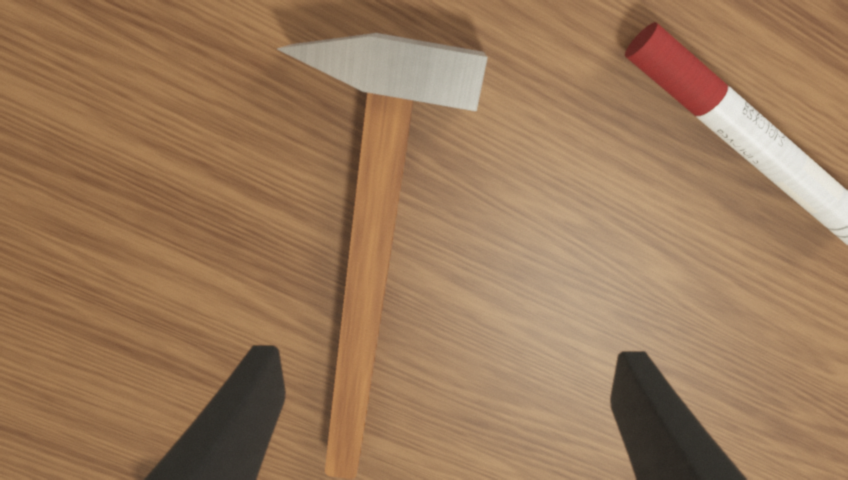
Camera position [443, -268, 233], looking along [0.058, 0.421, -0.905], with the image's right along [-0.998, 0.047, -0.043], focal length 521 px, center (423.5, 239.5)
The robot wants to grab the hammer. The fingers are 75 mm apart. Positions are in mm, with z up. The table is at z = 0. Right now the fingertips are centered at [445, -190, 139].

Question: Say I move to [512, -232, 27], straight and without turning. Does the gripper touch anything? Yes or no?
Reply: No

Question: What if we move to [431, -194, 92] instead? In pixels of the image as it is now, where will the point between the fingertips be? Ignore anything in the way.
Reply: [492, 264]

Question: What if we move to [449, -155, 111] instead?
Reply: [438, 407]
